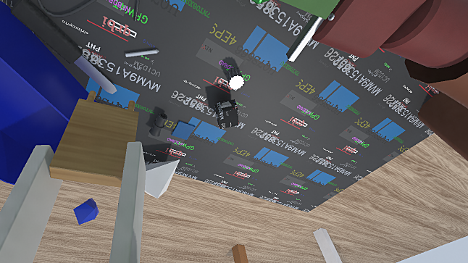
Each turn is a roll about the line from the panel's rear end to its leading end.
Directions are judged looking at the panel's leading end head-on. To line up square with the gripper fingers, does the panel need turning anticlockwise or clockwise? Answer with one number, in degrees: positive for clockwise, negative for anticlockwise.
18
